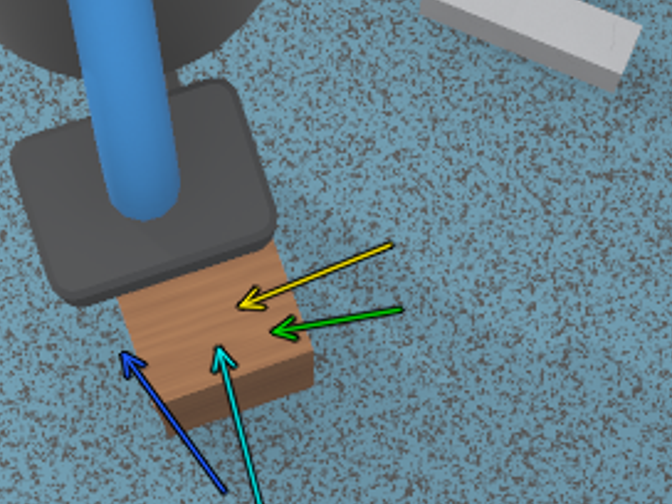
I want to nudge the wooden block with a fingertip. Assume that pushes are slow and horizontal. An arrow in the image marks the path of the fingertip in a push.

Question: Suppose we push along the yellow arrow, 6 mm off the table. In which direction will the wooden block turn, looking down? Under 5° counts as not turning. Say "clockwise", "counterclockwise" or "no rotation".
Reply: counterclockwise
